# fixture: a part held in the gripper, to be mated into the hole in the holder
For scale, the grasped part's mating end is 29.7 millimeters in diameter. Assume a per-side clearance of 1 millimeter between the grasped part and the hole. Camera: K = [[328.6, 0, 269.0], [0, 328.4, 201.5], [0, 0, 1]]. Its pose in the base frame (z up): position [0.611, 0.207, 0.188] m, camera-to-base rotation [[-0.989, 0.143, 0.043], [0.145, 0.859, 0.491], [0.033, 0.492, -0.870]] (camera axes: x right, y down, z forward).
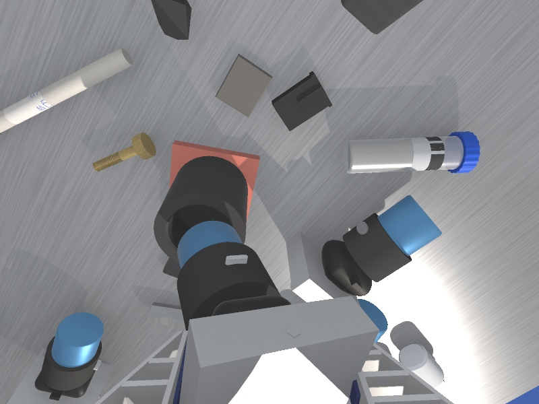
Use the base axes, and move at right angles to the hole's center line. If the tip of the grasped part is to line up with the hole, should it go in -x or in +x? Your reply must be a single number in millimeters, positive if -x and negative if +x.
-4.6
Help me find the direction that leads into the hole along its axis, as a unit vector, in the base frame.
[0.00, 0.00, -1.00]
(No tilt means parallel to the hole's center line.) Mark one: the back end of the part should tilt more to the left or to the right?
left
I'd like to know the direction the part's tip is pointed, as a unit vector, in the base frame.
[0.33, -0.05, -0.94]
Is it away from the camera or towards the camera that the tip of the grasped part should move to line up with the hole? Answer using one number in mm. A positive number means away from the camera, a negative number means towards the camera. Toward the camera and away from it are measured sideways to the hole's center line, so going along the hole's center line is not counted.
-0.7
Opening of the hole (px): (200, 233)
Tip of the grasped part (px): (208, 246)
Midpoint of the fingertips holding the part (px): (265, 336)
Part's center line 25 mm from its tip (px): (222, 280)
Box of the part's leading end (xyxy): [178, 220, 237, 270]
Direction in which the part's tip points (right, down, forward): [-0.37, -0.46, 0.81]
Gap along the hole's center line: 7.6 mm
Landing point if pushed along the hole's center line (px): (210, 236)
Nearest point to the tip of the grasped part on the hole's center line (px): (197, 242)
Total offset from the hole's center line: 5.5 mm
